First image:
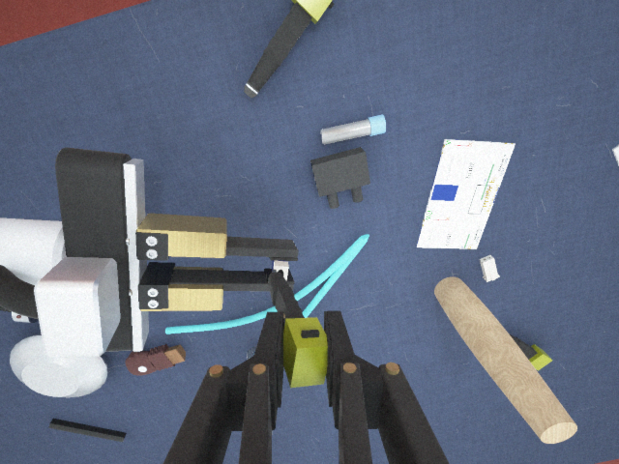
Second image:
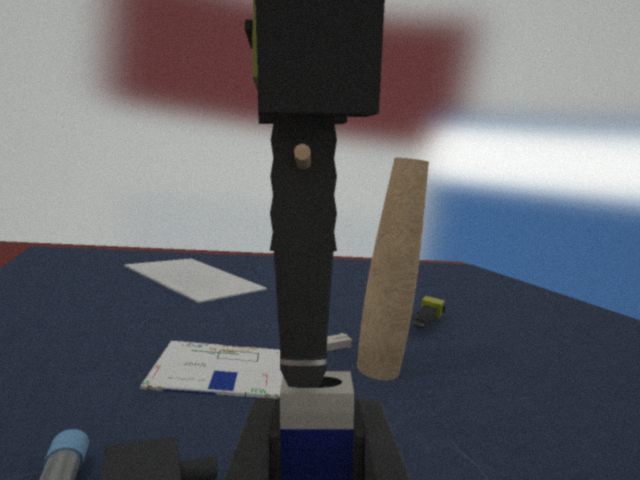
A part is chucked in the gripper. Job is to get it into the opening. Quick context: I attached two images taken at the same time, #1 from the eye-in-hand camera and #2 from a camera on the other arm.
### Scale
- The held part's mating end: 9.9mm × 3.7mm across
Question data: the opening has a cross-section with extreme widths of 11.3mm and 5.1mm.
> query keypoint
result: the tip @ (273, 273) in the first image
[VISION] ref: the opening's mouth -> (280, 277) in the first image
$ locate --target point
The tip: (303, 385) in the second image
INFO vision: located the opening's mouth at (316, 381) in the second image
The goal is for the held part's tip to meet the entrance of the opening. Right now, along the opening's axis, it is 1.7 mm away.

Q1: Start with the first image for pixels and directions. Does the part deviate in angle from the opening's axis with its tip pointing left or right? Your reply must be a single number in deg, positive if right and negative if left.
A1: -11
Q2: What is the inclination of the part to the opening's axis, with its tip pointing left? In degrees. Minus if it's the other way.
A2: +11
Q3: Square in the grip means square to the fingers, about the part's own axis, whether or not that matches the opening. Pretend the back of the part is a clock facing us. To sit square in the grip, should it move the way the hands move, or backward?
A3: It should move backward, 9°.
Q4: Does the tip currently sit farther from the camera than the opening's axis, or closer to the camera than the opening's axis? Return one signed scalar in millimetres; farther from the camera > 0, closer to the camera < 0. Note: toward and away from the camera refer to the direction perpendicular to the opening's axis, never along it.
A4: -3.4
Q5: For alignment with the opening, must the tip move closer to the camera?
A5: no
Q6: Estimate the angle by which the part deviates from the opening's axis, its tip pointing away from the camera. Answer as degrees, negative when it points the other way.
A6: -1
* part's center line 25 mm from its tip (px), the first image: (281, 294)
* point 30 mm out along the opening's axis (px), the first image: (280, 301)
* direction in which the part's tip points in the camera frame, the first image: [-0.28, -0.37, 0.88]
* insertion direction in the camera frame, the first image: [-0.09, -0.36, 0.93]
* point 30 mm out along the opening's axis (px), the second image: (316, 248)
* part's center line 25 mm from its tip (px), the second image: (303, 266)
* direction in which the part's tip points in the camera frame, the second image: [0.00, 1.00, -0.05]
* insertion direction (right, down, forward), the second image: [0.00, 0.99, 0.15]
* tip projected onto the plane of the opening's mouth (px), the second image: (303, 393)
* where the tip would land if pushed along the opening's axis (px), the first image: (273, 272)
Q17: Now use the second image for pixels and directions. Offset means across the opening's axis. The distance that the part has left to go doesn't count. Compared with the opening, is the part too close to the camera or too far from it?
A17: Too close
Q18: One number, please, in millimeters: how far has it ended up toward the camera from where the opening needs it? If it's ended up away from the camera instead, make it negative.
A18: +4.7 mm
